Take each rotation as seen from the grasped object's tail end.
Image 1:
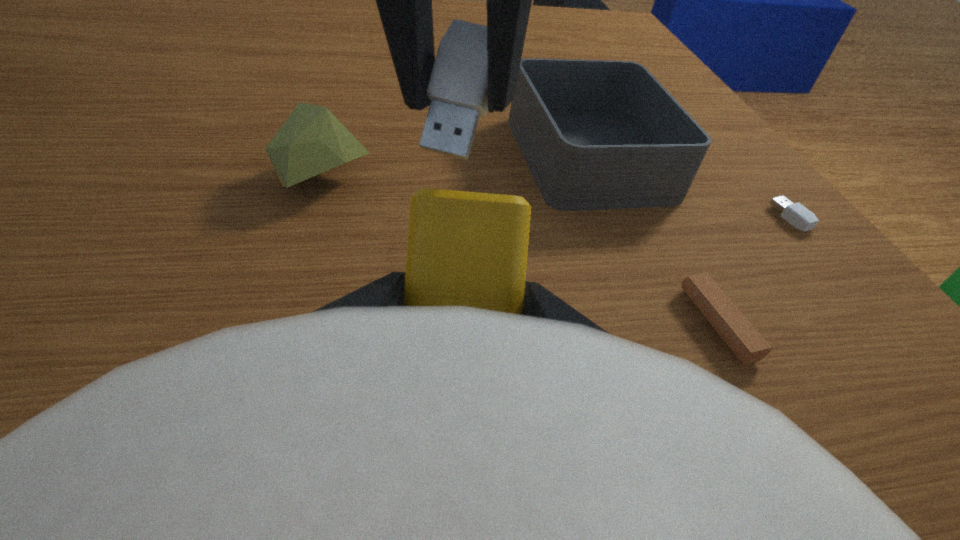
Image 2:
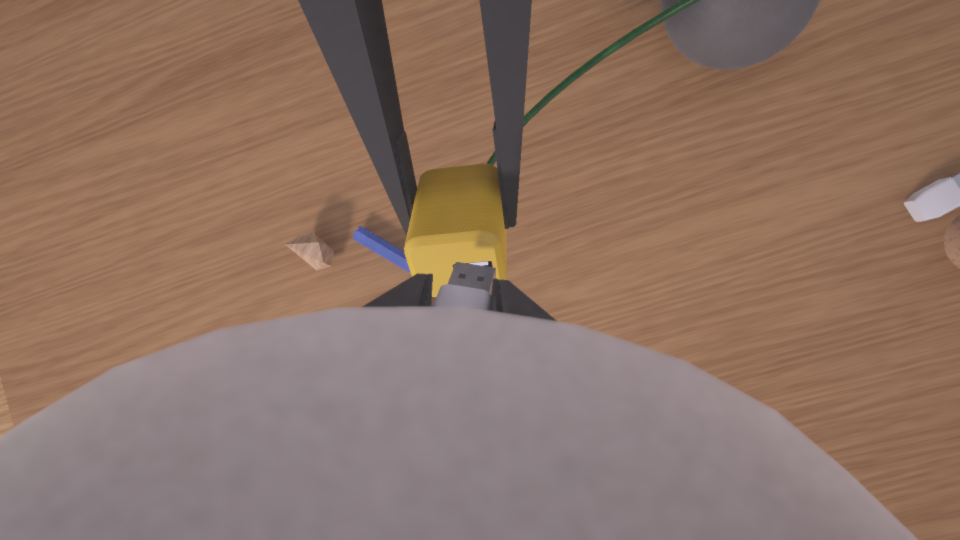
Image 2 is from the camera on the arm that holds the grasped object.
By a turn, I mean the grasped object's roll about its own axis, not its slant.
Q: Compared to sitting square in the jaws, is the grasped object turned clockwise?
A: No
